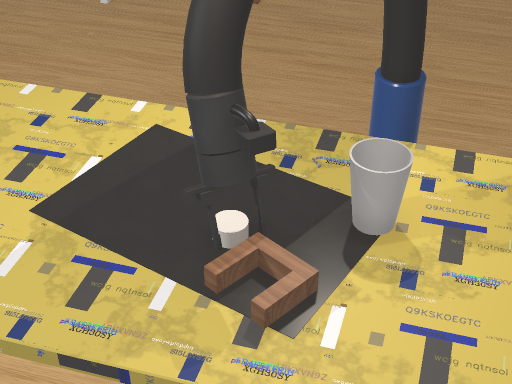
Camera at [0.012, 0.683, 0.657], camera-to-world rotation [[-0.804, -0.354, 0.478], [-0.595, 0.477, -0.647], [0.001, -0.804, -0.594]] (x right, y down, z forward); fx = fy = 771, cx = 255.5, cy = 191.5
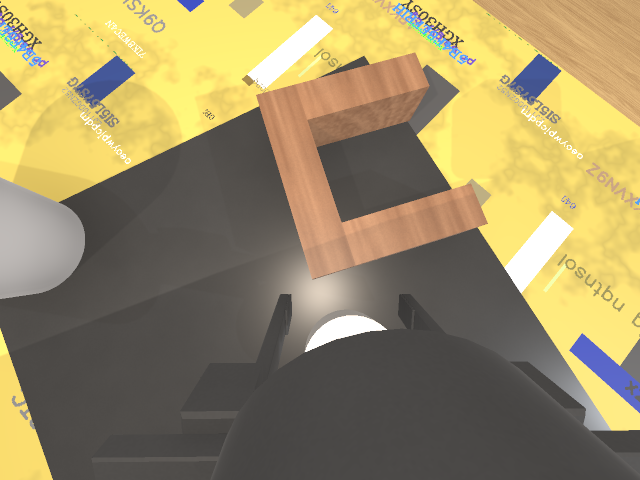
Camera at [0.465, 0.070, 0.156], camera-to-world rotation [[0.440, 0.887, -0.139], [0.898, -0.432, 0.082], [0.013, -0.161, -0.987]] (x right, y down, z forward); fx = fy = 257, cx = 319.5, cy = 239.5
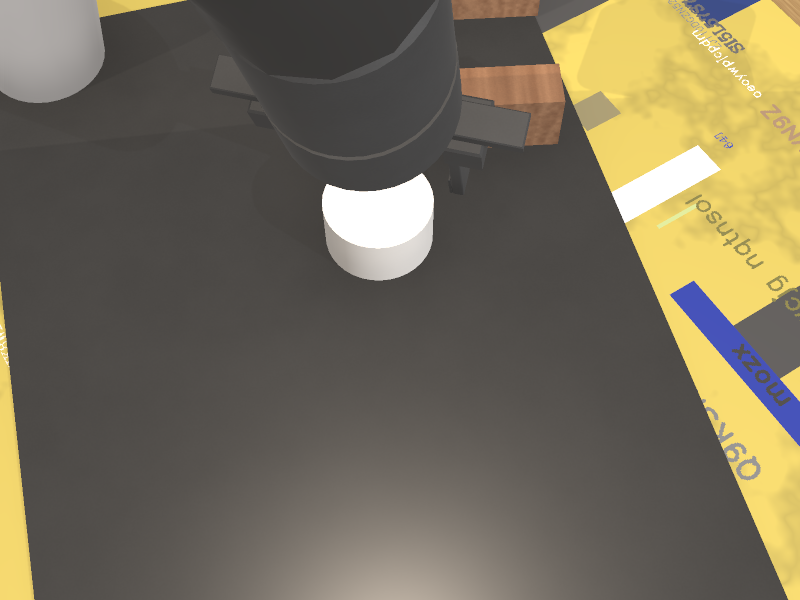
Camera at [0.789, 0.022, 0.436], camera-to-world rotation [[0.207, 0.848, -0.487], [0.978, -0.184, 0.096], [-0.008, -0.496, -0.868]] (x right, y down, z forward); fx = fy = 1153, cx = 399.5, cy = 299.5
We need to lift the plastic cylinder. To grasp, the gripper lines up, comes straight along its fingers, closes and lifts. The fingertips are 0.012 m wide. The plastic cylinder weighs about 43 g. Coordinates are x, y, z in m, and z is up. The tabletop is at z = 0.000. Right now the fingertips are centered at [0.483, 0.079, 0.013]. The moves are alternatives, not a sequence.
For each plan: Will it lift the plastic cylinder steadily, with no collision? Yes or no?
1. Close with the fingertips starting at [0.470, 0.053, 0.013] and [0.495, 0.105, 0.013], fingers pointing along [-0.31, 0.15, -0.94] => No
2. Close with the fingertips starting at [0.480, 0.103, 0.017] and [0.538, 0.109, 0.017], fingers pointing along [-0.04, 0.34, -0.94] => No
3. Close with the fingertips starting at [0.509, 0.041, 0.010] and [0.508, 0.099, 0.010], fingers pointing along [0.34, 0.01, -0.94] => Yes
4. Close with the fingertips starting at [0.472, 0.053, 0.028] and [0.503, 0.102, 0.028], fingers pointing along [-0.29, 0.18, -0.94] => No
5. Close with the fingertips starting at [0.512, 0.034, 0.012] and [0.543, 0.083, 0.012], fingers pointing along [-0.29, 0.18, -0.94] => No
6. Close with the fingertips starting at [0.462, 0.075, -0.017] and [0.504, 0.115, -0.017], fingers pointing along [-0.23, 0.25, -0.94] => No
